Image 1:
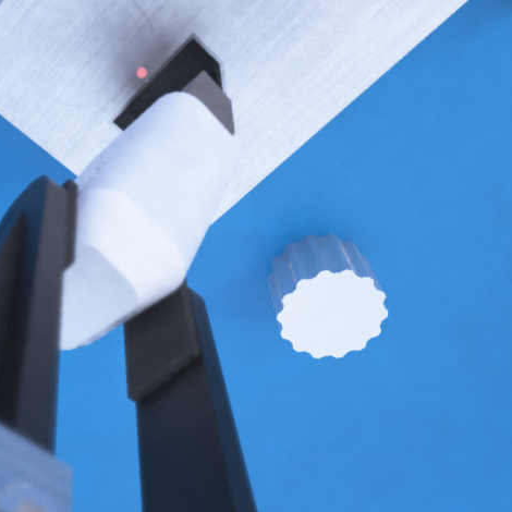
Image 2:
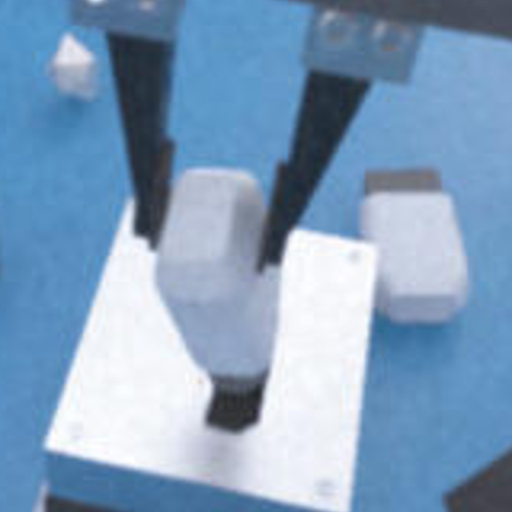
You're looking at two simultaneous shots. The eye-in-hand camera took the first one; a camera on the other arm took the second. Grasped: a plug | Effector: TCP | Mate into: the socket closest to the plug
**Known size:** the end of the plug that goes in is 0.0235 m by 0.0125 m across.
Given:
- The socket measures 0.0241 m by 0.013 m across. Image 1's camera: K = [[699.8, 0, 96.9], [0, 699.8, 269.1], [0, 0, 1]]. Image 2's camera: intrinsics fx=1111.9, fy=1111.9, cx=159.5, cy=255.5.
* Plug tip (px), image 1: [182, 132]
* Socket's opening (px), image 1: [173, 101]
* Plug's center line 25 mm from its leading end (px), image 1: [141, 194]
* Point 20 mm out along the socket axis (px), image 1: [183, 139]
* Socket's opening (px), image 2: [239, 390]
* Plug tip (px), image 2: [248, 344]
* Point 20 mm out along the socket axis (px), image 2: [250, 336]
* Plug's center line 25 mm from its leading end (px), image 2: [228, 292]
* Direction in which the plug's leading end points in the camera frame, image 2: [0.23, 0.49, 0.84]
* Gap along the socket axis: 17.1 mm
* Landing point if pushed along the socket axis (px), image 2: [239, 389]
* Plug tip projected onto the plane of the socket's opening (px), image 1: [173, 100]
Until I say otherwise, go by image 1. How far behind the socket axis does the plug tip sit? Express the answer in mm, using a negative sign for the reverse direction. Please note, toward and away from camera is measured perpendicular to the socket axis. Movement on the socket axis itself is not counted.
-0.1
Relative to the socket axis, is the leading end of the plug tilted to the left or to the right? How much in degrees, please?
21° right
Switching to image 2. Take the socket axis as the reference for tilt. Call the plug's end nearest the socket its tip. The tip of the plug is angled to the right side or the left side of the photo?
It is angled to the right side.
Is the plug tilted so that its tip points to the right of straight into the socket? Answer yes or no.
yes
